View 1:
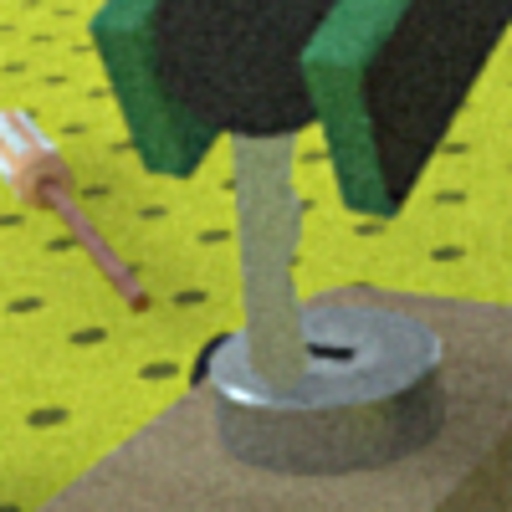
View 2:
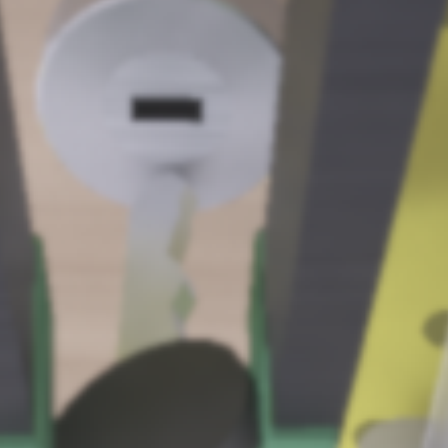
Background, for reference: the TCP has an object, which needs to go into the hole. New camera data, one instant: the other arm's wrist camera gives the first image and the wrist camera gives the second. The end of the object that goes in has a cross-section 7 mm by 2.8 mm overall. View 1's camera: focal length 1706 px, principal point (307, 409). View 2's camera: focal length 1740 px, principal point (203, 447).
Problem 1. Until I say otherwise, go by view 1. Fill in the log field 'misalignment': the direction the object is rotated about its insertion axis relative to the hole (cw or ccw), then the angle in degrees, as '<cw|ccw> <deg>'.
ccw 27
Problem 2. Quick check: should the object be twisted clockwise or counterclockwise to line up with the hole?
clockwise
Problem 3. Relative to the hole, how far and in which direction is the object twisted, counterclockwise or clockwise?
It's twisted 27° counterclockwise.
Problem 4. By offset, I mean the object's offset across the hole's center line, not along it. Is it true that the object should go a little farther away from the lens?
Yes
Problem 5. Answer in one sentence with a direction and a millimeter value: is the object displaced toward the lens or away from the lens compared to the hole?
It is displaced 8 mm toward the lens.
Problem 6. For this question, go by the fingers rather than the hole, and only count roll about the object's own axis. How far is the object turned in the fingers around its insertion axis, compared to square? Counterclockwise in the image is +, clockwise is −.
27°
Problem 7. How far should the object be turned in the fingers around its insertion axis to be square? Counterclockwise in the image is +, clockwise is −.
-27°
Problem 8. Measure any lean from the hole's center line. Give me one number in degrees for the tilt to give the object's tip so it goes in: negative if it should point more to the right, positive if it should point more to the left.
-2°
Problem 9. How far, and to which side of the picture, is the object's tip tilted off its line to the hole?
2° to the left
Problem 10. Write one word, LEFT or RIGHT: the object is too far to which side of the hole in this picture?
LEFT
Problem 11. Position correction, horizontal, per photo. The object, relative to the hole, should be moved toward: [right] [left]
Right
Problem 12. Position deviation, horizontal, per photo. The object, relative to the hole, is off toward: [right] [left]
Left
